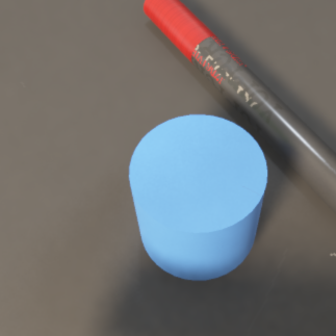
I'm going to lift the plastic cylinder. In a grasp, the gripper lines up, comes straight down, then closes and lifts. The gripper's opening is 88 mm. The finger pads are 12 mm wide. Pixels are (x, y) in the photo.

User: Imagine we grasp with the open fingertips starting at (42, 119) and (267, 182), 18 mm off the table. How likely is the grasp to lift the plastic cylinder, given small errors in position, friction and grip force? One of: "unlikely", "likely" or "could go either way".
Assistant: could go either way
